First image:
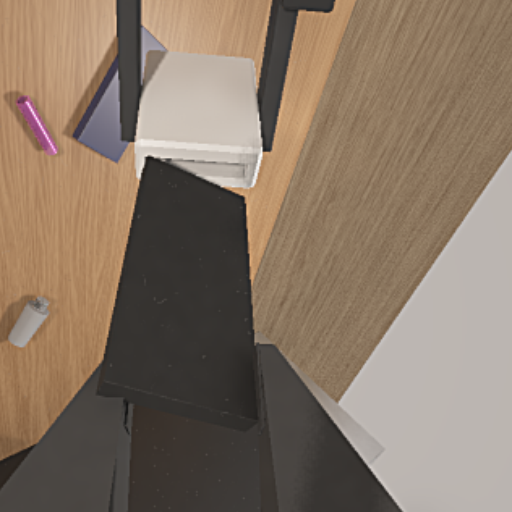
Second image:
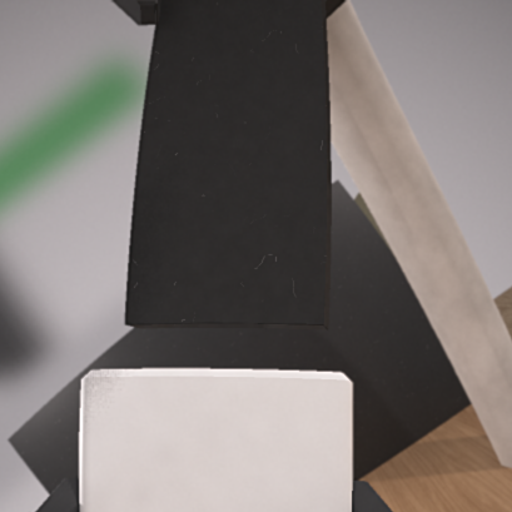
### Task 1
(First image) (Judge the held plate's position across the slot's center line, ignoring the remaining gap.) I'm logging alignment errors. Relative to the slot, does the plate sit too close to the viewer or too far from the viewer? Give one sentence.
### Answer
It sits too close to the viewer.
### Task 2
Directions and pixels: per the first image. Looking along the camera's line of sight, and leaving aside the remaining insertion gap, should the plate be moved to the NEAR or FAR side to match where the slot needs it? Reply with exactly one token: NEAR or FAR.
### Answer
FAR
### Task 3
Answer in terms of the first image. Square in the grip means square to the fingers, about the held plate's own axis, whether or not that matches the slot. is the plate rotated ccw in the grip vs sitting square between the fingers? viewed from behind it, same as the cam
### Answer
no
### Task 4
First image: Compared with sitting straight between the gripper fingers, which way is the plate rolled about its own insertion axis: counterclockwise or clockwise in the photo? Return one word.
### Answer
clockwise
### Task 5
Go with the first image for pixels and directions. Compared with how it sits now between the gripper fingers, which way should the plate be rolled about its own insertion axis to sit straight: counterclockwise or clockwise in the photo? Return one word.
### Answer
counterclockwise
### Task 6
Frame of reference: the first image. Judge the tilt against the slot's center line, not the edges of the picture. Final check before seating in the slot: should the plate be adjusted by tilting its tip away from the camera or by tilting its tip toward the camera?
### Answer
It should be adjusted by tilting its tip 10° toward the camera.
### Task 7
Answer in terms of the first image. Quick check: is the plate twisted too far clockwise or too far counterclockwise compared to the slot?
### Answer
clockwise
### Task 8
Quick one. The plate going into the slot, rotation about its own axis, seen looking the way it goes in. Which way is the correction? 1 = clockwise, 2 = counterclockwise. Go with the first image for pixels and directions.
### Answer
2
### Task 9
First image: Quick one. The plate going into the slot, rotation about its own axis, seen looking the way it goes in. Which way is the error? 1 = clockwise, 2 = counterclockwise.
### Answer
1
